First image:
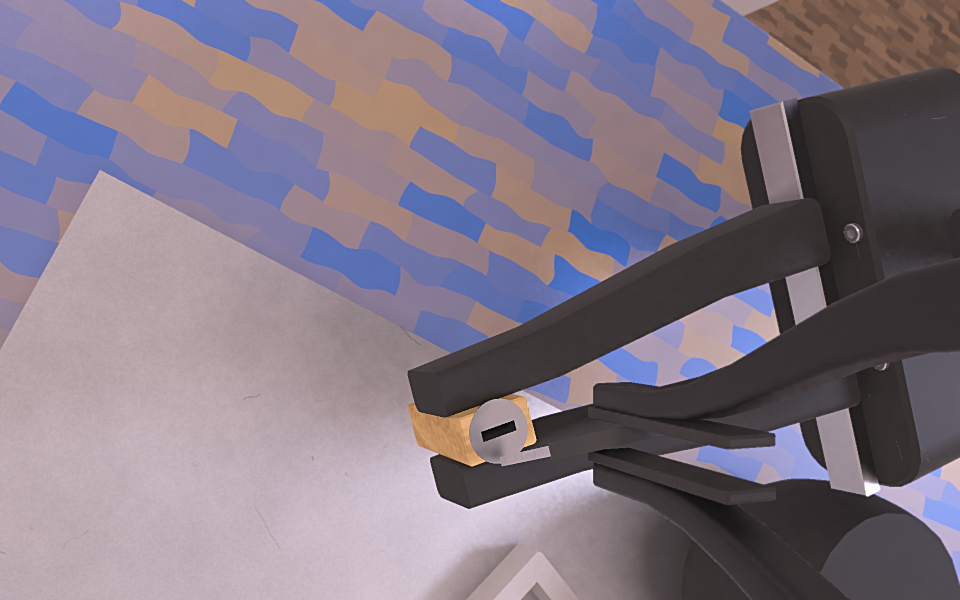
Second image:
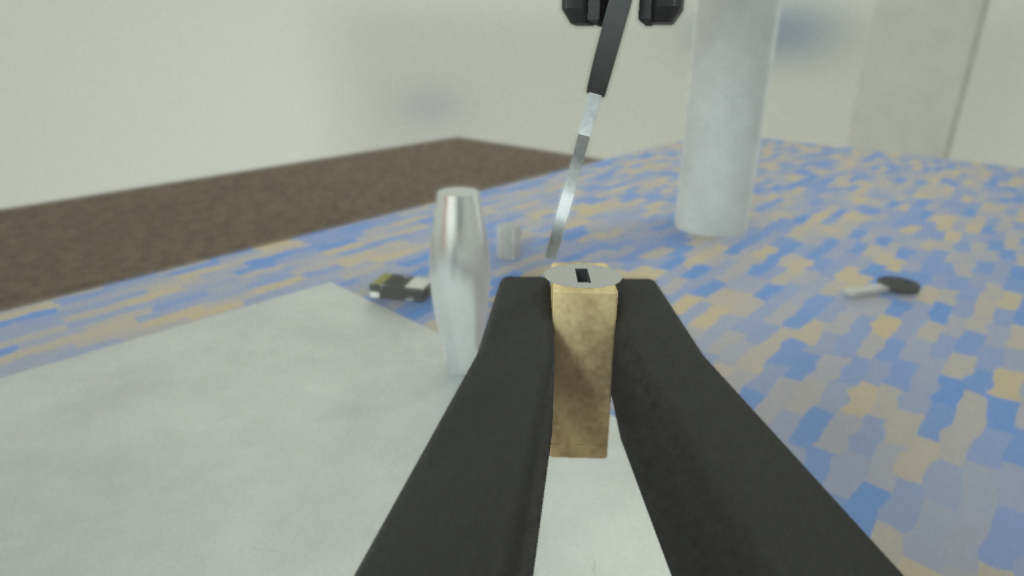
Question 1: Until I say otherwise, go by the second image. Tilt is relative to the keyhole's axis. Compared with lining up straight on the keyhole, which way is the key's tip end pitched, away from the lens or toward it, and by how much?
Away from the lens, 4°
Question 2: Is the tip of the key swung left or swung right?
It's swung left.
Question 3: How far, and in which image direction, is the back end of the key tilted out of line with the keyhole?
13° to the right
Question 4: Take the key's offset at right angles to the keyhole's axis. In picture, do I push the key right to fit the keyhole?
Yes
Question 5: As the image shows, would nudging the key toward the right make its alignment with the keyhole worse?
No
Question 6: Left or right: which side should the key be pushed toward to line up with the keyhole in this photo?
right
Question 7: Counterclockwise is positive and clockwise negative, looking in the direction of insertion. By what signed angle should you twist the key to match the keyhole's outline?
+7°
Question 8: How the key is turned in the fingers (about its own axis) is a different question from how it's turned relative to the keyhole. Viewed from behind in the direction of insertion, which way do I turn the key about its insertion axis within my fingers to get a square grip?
Clockwise
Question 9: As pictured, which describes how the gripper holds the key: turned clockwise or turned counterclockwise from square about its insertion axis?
It's held turned counterclockwise from square.
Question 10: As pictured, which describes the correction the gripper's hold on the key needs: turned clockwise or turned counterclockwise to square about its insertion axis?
It needs to be turned clockwise.
